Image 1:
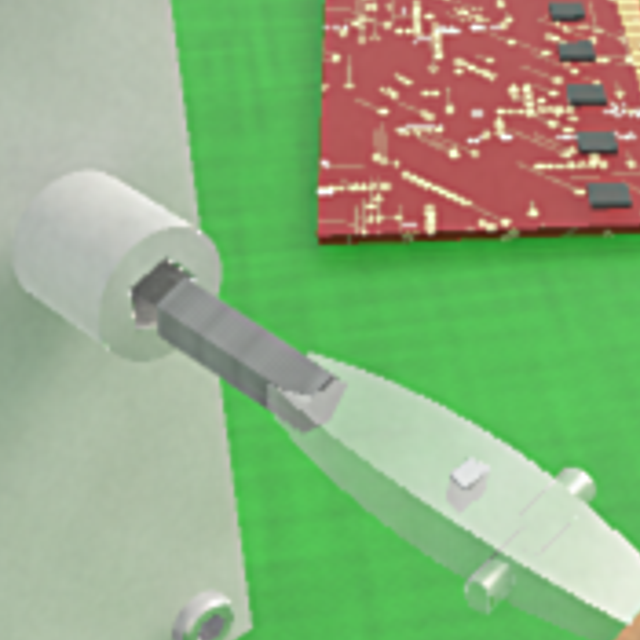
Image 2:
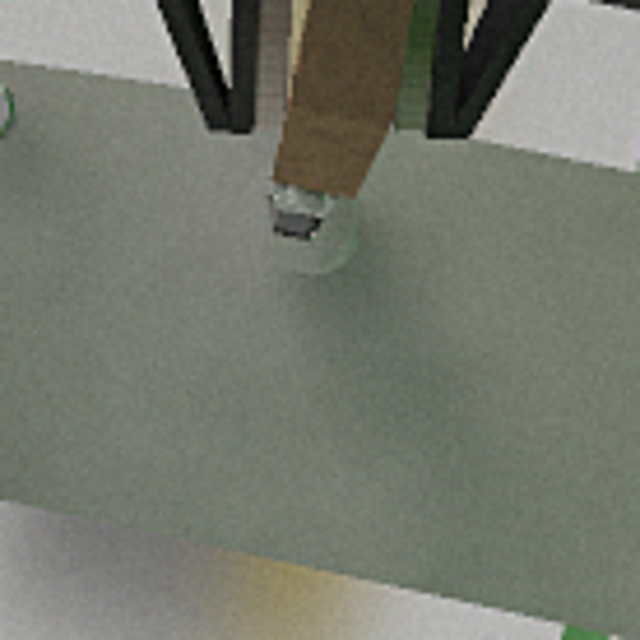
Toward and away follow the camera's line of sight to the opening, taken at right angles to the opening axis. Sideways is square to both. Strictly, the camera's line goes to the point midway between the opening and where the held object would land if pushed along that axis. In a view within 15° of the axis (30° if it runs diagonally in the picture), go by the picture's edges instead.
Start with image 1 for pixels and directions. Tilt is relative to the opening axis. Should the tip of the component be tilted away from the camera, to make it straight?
Yes
